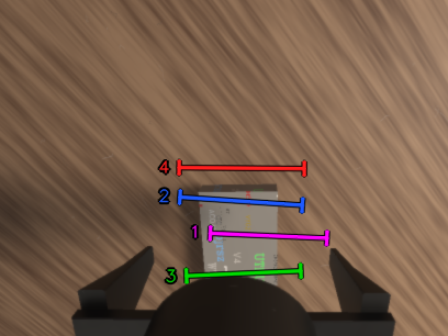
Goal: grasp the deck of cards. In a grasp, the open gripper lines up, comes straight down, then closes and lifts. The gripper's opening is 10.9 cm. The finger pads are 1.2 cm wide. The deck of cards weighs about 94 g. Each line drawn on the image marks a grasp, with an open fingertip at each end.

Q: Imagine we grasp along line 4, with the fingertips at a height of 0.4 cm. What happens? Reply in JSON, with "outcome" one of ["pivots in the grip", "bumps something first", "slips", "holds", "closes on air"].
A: {"outcome": "closes on air"}
